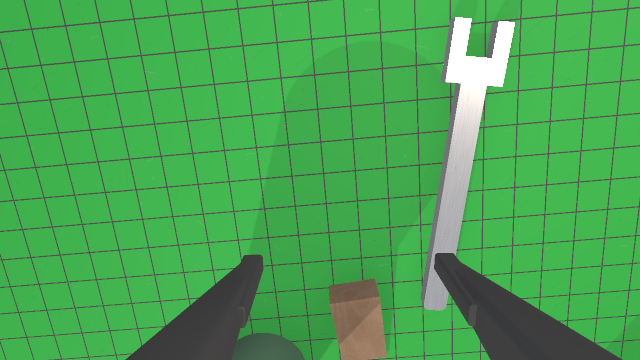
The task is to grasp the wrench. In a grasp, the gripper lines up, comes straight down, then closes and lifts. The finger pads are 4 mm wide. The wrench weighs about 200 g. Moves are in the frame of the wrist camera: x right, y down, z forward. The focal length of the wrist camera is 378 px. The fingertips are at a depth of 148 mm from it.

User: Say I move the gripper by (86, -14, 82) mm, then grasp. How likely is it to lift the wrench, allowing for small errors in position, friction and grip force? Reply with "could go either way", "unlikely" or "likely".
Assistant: likely

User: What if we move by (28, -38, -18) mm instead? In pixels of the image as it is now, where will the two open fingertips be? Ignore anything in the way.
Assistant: (337, 162) and (532, 160)

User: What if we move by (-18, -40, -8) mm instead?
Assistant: (211, 160) and (392, 158)

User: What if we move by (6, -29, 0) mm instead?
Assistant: (279, 190) and (450, 188)

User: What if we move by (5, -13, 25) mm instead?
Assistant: (281, 222) and (427, 221)
